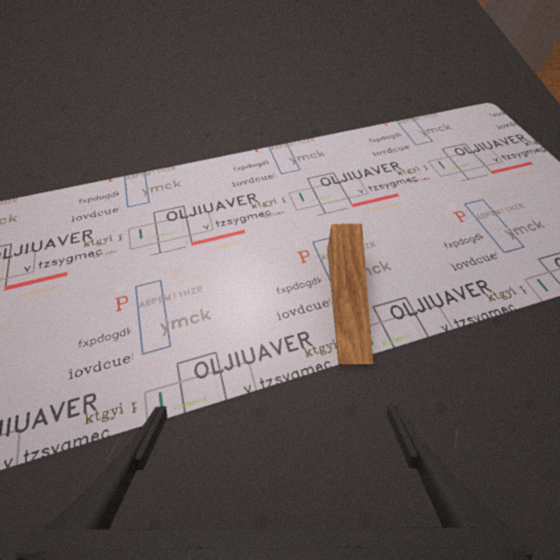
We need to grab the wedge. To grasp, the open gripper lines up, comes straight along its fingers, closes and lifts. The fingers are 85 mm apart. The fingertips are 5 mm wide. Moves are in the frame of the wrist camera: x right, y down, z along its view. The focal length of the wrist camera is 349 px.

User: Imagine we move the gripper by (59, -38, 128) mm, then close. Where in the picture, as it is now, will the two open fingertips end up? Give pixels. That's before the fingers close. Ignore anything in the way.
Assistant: (300, 297) and (413, 296)

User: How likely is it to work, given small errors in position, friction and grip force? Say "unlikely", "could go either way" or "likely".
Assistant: likely

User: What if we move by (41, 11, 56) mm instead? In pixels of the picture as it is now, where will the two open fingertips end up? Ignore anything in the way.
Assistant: (275, 392) and (430, 391)

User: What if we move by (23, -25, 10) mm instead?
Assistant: (231, 341) and (435, 339)

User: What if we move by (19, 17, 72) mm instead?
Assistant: (237, 394) and (381, 393)

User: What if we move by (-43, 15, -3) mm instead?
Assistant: (51, 453) and (276, 451)
